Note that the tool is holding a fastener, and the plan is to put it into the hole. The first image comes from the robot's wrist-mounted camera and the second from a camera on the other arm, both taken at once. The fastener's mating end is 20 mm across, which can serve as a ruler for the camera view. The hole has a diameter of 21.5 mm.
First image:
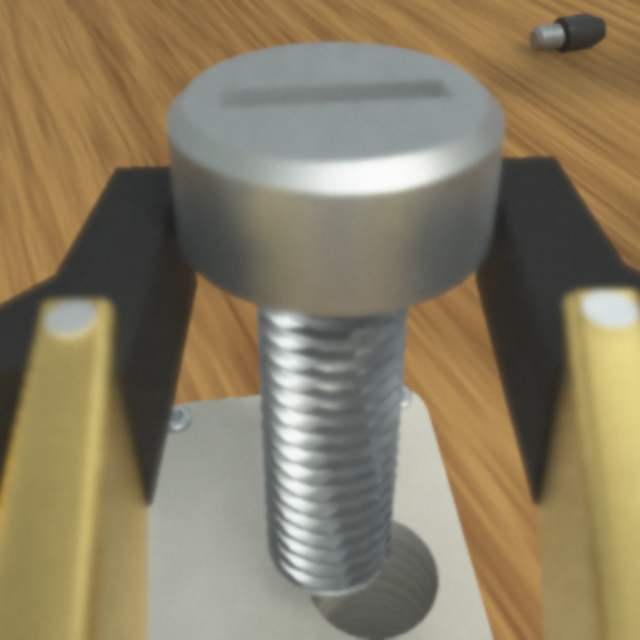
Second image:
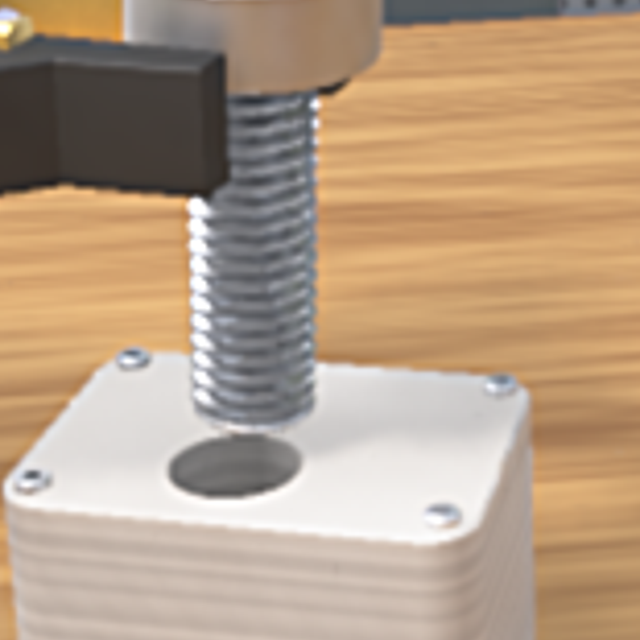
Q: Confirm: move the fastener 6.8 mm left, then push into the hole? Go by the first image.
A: Not yet. That move goes the wrong way. Tilt the fastener's rear end 4.3° to the near side, pivoting on its bottom. Shift the fastener 6.8 mm right. Then slide it straight in.
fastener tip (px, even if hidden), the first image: (329, 544)
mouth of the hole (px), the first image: (371, 573)
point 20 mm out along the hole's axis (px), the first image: (372, 497)
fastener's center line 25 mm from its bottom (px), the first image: (330, 431)
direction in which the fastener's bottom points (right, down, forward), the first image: [0.02, 0.86, 0.50]
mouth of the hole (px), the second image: (235, 466)
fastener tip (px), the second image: (253, 405)
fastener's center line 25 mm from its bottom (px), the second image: (253, 263)
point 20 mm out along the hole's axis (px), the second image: (227, 349)
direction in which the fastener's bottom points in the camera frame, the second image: [-0.03, 0.94, 0.35]
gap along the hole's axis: 7.2 mm
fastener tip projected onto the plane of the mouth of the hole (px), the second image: (256, 446)
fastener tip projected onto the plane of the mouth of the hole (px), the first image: (330, 570)
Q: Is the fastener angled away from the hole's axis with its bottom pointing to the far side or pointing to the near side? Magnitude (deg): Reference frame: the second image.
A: 3.5° to the far side
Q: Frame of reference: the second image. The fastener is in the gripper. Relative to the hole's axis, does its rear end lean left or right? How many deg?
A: 3.1° right
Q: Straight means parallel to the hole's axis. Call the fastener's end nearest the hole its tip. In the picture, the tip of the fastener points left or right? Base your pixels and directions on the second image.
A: left
